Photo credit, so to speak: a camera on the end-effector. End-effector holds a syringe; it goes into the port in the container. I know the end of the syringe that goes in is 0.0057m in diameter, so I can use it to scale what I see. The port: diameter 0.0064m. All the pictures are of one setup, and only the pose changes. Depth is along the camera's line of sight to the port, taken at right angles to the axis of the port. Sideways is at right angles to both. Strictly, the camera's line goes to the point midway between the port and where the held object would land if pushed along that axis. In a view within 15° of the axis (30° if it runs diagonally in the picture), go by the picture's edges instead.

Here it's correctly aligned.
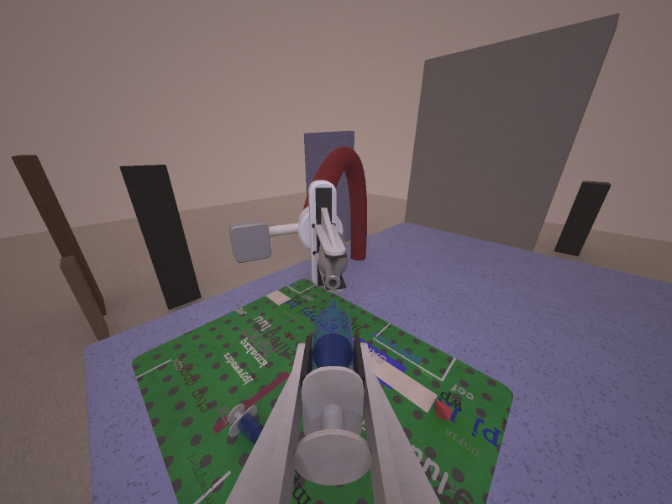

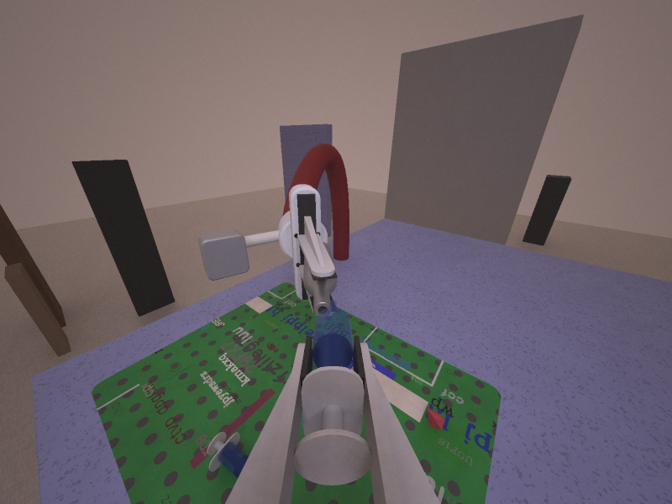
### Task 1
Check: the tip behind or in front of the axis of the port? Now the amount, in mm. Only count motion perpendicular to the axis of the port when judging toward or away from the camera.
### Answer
6.1 mm in front
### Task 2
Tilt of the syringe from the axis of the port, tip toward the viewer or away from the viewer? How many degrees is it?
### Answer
1.9 degrees away
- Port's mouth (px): (322, 310)

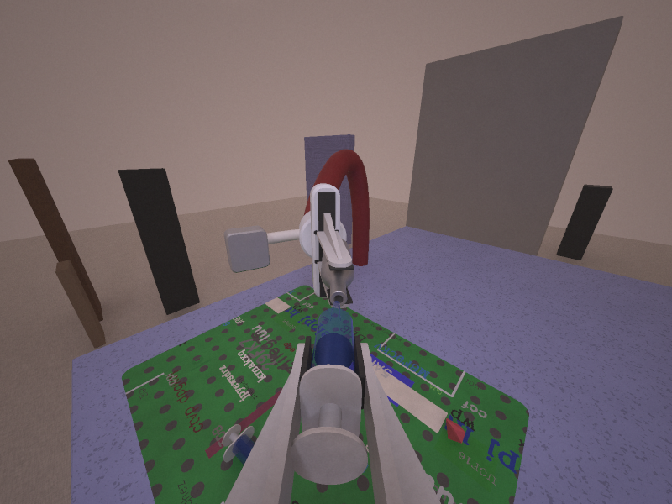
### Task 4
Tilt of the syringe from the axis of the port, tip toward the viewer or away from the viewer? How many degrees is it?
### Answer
0.2 degrees away
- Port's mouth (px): (338, 299)

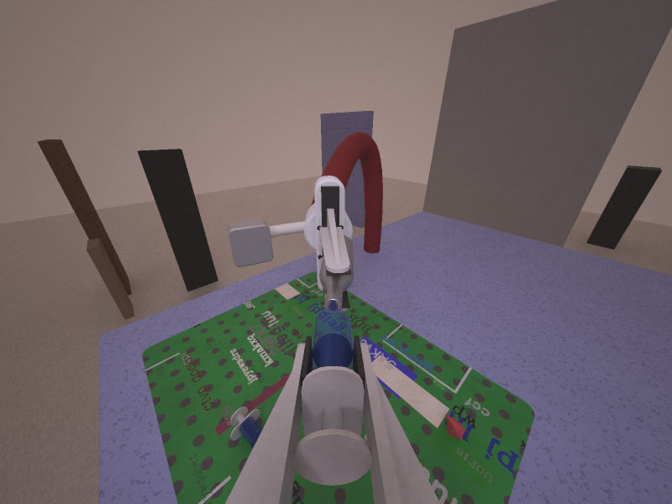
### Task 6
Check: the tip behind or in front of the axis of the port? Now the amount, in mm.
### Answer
3.4 mm in front
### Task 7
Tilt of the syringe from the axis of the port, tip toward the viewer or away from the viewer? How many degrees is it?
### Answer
4.2 degrees away
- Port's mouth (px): (333, 306)

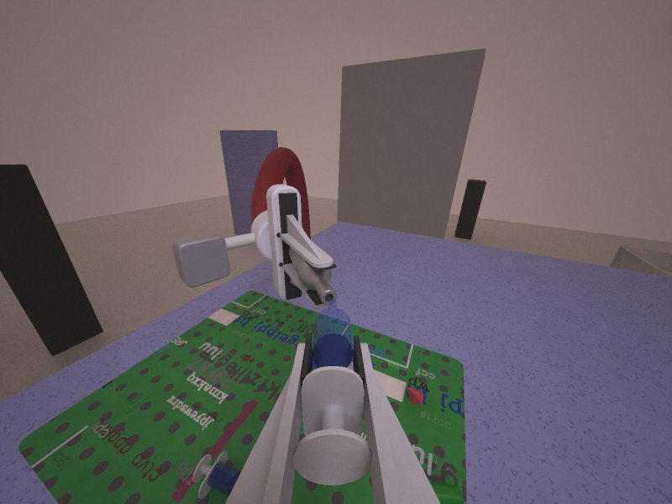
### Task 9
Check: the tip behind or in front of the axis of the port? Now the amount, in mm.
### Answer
3.4 mm in front
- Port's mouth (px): (329, 297)

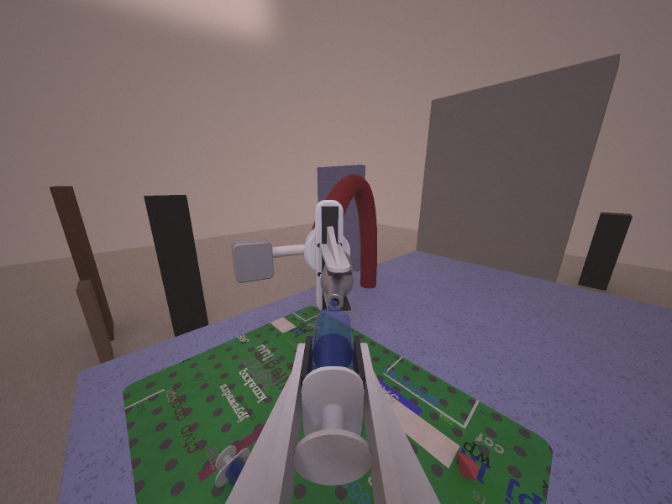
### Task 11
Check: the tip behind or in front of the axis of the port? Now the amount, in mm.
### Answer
2.5 mm in front
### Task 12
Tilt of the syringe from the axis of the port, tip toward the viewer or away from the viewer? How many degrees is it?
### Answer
7.0 degrees toward
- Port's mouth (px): (334, 302)

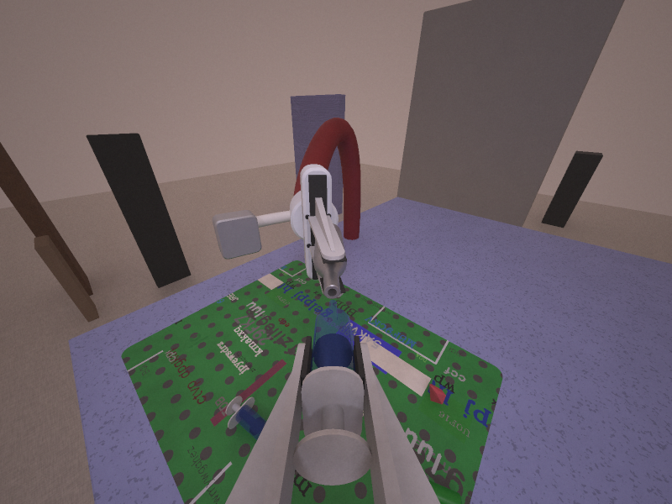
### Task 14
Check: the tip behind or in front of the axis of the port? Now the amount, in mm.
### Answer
0.0 mm
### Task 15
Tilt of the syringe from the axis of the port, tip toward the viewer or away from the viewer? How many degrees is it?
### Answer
7.0 degrees away
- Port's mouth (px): (332, 292)

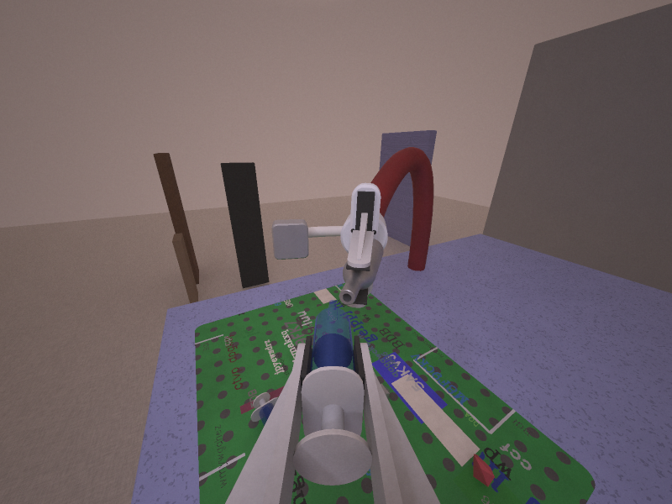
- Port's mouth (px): (347, 297)
